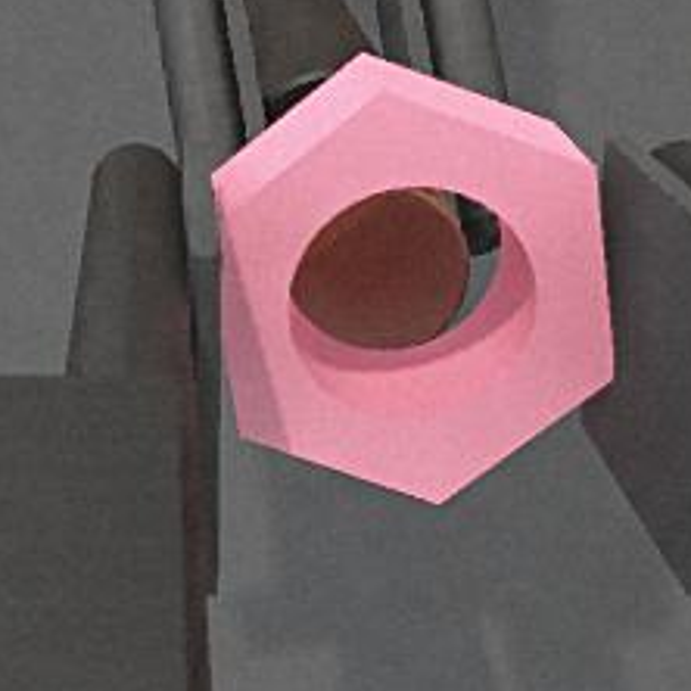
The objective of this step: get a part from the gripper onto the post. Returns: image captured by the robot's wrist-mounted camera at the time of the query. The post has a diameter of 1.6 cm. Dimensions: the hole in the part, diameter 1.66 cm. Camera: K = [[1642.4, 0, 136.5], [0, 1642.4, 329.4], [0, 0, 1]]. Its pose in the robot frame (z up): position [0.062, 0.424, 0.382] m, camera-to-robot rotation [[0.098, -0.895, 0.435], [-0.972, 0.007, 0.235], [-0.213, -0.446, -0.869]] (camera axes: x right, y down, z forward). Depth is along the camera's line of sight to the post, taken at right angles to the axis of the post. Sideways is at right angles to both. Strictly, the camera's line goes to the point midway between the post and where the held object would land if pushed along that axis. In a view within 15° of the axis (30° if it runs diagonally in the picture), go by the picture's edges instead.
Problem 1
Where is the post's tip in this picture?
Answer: (374, 274)

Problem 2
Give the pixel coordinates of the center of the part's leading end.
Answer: (389, 247)

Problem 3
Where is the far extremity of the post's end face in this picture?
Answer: (406, 352)

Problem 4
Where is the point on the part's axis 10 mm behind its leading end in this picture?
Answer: (405, 289)

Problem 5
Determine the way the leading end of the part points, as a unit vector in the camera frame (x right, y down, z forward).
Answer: [0.03, -0.34, 0.94]

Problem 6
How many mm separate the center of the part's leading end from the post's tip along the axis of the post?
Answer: 7.6 mm

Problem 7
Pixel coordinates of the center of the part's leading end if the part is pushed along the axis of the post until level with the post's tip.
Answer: (376, 218)

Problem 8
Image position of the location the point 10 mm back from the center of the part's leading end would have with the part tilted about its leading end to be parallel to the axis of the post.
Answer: (407, 289)

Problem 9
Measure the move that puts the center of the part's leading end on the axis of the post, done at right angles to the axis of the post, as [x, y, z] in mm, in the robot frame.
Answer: [-3.2, 0.4, -3.3]

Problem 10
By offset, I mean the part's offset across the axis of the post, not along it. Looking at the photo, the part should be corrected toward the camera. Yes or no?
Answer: No

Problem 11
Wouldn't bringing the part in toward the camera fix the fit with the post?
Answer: No

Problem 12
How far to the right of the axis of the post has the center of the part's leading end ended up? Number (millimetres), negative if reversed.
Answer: 1.8

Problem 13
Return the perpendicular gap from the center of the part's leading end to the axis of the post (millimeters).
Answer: 4.6 mm
